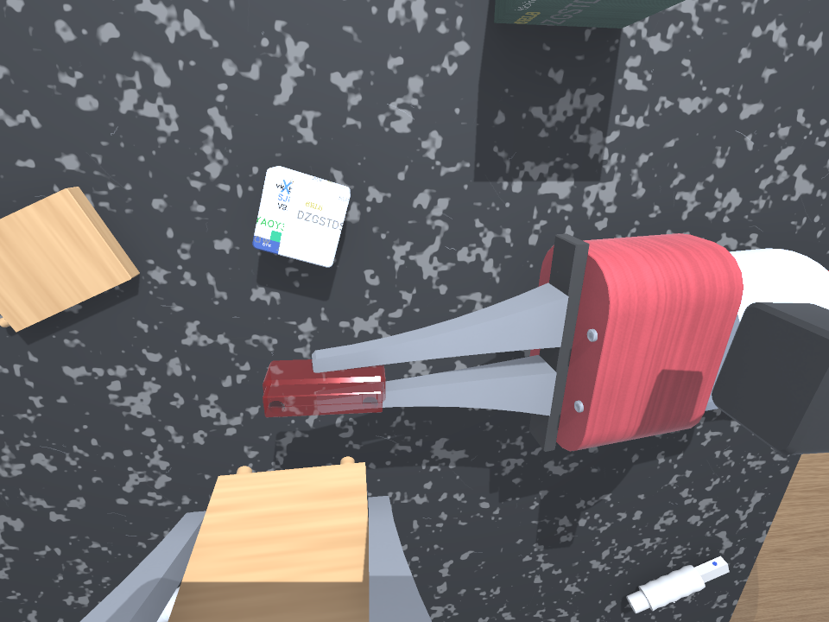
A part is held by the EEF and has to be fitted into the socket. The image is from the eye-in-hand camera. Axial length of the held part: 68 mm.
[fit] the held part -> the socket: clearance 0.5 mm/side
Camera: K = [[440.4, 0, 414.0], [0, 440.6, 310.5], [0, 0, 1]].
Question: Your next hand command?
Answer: Shift the part 6.0 mm right and 12.2 mm closer to the camera. Then guide it straight in.
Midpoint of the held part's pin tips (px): [297, 465]
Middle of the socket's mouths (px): [324, 405]
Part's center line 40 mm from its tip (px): [280, 582]
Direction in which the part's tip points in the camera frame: [-0.14, -0.42, 0.90]
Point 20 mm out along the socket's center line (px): [319, 442]
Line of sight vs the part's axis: 44°
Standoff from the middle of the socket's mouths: 17.7 mm
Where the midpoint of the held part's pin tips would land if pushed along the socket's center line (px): [303, 430]
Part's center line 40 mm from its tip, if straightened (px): [276, 581]
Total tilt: 2°
